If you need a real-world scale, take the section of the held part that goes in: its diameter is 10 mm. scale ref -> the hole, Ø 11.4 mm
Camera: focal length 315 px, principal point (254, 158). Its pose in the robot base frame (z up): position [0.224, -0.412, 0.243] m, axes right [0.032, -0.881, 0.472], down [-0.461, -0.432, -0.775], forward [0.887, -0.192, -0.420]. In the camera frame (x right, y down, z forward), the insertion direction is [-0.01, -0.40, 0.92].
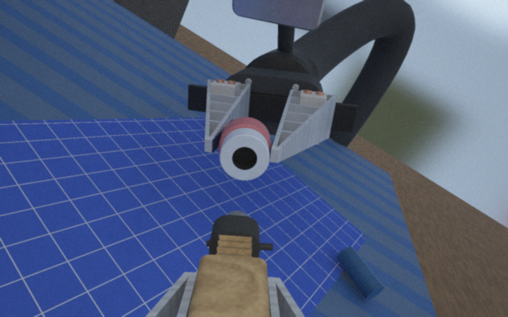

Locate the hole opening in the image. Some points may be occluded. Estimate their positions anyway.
(244, 158)
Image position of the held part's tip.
(236, 220)
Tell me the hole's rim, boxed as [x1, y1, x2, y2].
[232, 146, 257, 170]
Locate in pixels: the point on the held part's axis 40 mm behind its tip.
(230, 305)
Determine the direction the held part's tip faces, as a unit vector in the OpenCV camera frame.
[-0.01, -0.40, 0.92]
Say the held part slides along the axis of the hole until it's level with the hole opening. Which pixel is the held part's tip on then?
(239, 187)
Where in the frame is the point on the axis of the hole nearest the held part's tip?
(243, 187)
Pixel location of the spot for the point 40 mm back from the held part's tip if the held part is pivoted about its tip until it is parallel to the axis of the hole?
(230, 305)
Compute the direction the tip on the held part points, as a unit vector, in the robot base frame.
[1.00, 0.00, -0.08]
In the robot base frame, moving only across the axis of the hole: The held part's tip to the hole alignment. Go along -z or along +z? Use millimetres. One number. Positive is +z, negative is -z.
+14.4
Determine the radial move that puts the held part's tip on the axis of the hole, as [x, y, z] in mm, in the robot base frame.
[1.1, 4.7, 14.4]
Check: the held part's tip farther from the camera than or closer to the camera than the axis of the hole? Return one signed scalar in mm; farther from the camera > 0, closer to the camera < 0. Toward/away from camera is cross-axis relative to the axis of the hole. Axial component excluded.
+15.1
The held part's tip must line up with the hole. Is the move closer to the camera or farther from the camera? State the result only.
Closer
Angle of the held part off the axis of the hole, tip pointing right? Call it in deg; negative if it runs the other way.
0
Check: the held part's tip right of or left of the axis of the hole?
Left
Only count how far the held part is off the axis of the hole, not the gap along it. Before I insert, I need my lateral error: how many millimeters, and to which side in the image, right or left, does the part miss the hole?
1.6 mm, left
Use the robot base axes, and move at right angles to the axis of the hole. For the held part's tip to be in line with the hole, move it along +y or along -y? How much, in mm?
+y, 4.7 mm
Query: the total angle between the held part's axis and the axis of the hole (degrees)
0 degrees
